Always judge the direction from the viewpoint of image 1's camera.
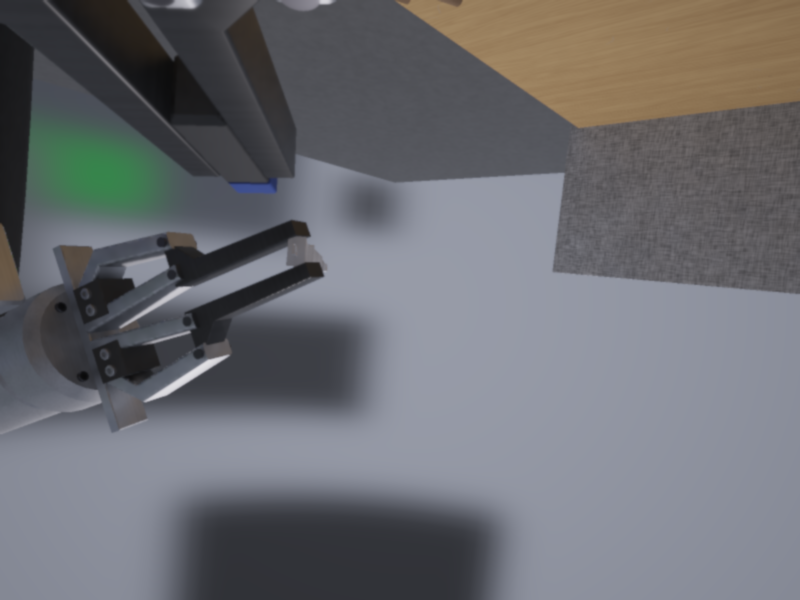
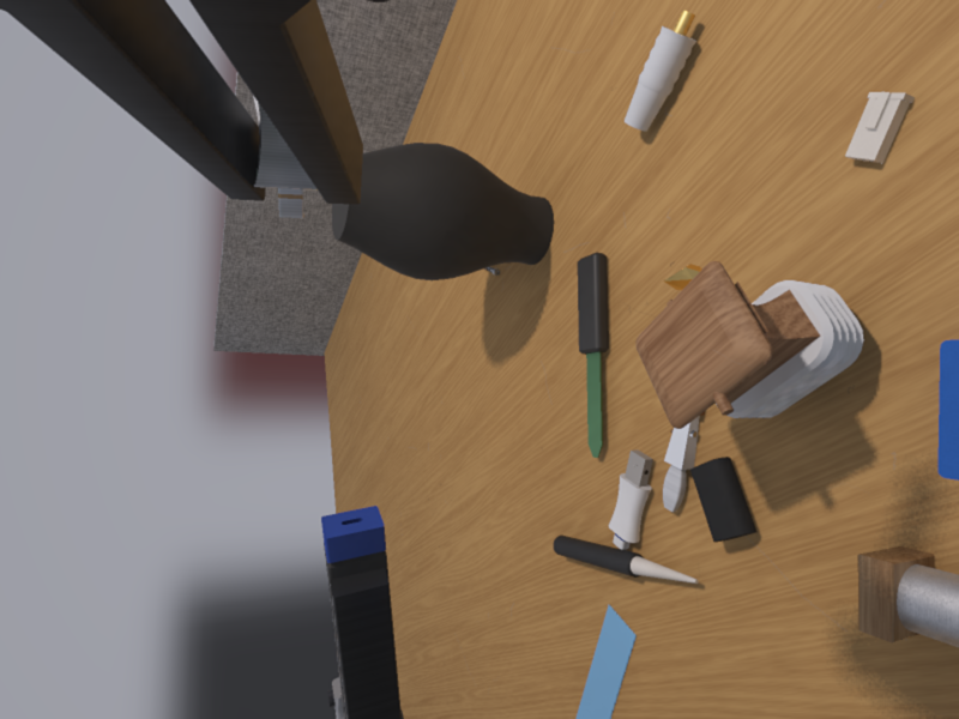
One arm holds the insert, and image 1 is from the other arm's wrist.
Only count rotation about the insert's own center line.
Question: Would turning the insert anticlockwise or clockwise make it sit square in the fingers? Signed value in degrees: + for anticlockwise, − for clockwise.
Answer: +23
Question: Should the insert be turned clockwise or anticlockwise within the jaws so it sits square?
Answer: Anticlockwise
